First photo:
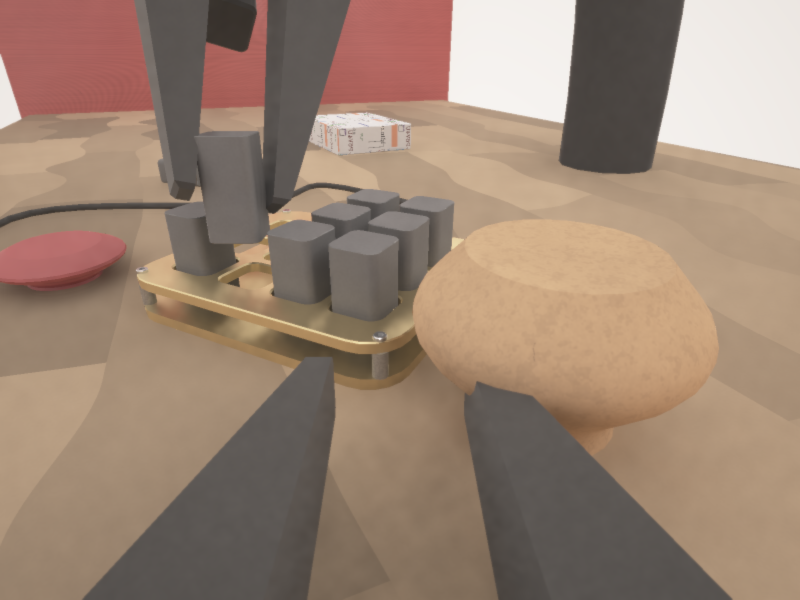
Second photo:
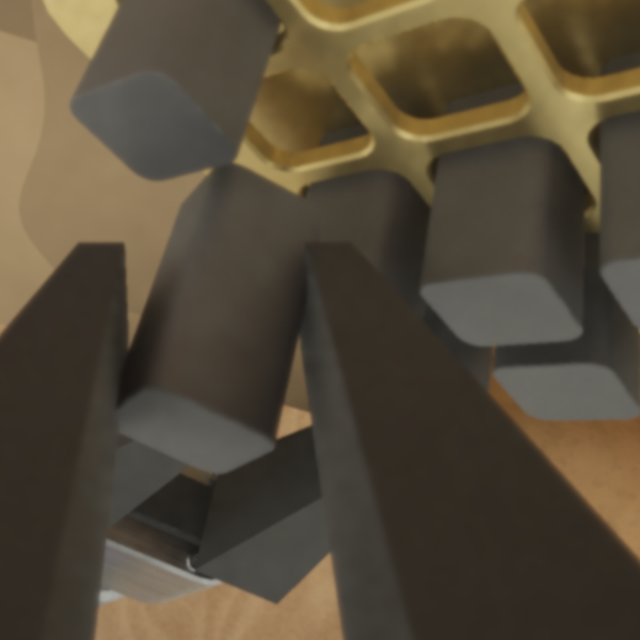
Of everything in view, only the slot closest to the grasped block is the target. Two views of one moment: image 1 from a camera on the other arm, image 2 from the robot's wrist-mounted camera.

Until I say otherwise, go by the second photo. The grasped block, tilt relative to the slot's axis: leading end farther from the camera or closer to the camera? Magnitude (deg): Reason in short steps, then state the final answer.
If it were straight, the grasped block would be seen about 57° from end-on
It's seen about 54° from end-on
Its rear end leans 57 - 54 = 3° closer to the camera, so its leading end points farther from the camera
=> 3° farther
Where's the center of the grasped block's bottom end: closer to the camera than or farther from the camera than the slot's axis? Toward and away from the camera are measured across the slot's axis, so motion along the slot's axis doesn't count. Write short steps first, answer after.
The second photo: leading end at [250, 212], slot at [293, 124]
The first photo: leading end at [241, 236], slot at [253, 274]
Let g be the gap along the axis, d the offset away from the second photo's camera, and s the offset to the right in the second photo
s ≈ -2.4 mm
In the second photo it looks 14.0 mm out along the axis: 0.77 g + 0.63 d + 0.01 s = 14.0
In the first photo it looks 13.7 mm out along the axis: 0.92 g - 0.39 d + 0.01 s = 13.7
Solving: g = 16.0 mm, d = 2.7 mm
=> Farther
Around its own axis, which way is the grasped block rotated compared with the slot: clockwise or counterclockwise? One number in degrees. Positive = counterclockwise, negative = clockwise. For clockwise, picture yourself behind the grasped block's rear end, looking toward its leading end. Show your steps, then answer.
Across its leading end, its midline runs from [197, 184] to [301, 239]
Matched to the slot, that would run from [215, 174] to [283, 247]
So it's rolled about 27° counterclockwise
=> 27
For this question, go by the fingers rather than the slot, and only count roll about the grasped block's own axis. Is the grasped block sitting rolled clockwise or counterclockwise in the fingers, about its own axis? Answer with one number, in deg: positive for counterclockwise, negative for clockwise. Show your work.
Across its leading end, its midline runs from [197, 184] to [301, 239]
Square in the fingers, that would run from [192, 199] to [310, 225]
So it's rolled about 26° clockwise
=> -26
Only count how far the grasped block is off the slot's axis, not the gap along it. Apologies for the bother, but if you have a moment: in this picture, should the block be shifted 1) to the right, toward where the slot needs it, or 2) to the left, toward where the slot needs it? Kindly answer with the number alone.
1
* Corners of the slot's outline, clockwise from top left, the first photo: [214, 279], [251, 261], [291, 270], [256, 290]
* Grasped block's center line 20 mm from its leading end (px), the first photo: [233, 178]
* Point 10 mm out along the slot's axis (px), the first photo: [250, 249]
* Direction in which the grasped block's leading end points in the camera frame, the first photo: [0.01, 0.91, 0.41]
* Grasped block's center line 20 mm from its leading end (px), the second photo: [215, 331]
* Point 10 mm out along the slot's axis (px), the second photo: [278, 174]
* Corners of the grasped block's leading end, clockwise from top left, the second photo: [224, 154], [334, 212], [272, 262], [173, 211]
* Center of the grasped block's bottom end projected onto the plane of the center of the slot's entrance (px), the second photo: [275, 129]
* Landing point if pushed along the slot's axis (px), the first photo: [247, 278]
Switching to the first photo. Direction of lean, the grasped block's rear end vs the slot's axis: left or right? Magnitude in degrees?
0°
